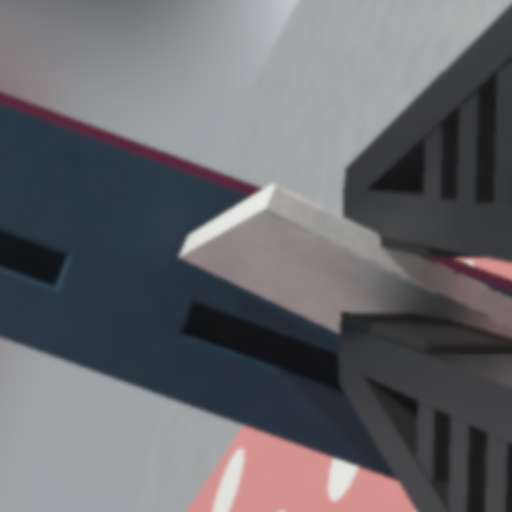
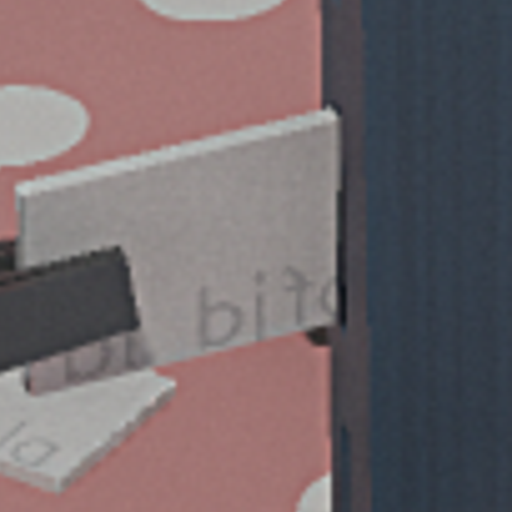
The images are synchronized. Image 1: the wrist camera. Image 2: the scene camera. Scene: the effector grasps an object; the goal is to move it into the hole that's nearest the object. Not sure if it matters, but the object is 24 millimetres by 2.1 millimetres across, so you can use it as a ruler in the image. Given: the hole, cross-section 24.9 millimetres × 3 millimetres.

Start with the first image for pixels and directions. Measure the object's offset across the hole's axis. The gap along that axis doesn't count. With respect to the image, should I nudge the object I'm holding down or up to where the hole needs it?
down

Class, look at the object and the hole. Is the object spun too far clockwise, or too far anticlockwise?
clockwise

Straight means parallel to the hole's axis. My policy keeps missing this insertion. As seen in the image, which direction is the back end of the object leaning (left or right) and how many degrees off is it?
Right, 4 degrees

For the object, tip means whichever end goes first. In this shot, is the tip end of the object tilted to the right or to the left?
It's tilted to the left.

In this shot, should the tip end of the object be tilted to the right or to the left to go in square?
It should be tilted to the right.

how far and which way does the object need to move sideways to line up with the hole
1 mm right

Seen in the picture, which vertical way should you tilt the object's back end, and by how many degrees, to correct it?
Down, 10°

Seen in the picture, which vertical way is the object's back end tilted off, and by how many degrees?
Up, 10°

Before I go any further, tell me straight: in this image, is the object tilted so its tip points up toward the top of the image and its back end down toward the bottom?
No

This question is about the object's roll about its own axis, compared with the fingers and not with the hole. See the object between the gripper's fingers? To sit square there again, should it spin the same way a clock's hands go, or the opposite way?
It should spin the opposite way to a clock's hands, by 25°.
